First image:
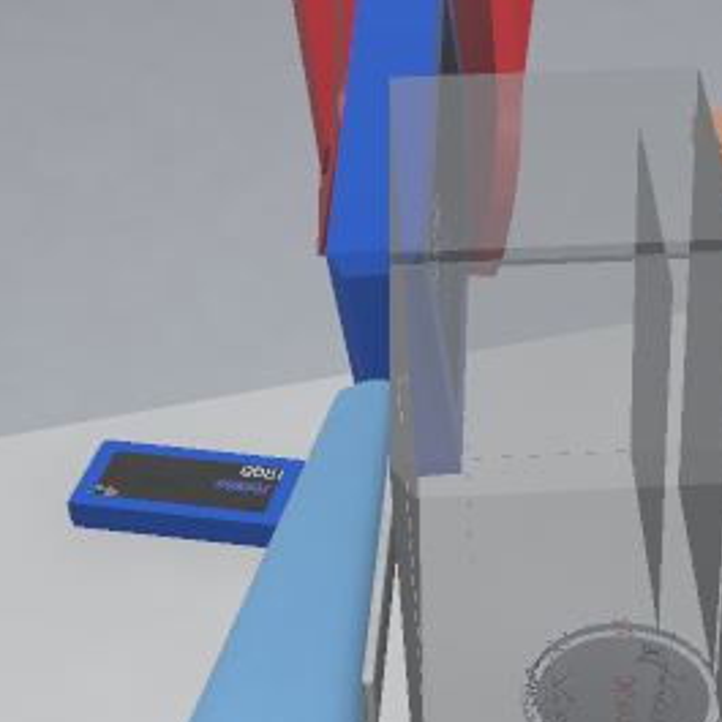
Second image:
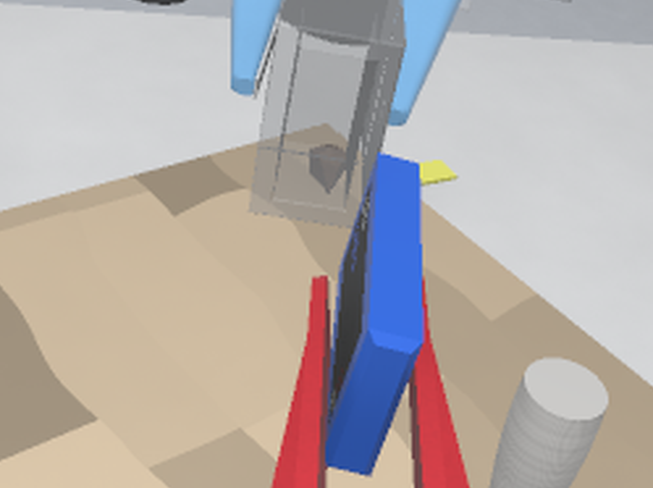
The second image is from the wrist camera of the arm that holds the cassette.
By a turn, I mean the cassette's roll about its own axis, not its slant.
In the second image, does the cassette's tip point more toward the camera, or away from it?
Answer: away

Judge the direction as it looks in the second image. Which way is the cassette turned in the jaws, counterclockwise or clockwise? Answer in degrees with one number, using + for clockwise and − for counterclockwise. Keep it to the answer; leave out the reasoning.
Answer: 17

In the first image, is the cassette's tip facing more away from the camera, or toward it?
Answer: toward
